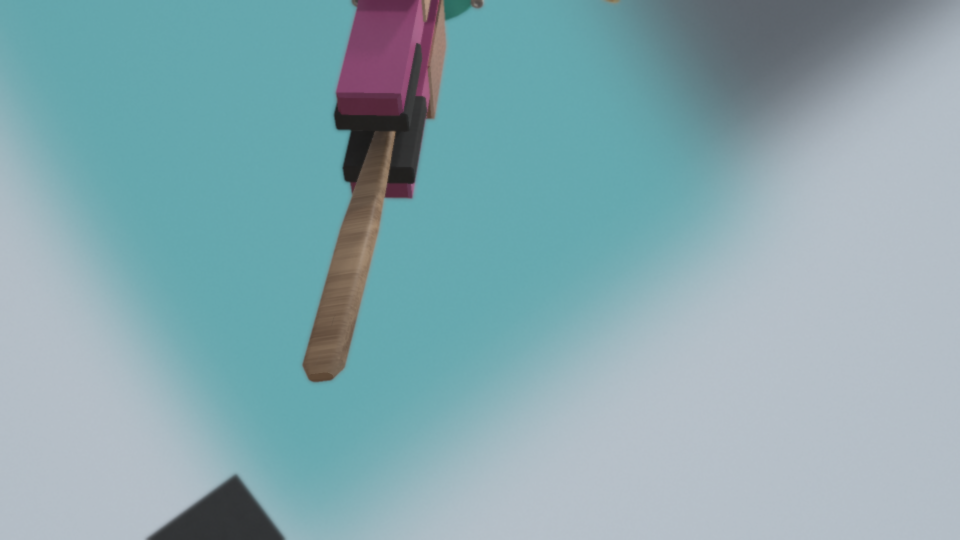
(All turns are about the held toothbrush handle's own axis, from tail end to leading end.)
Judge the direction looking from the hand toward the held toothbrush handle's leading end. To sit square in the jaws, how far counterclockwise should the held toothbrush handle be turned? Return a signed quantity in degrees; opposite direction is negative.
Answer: 16

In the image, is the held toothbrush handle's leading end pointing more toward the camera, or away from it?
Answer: toward
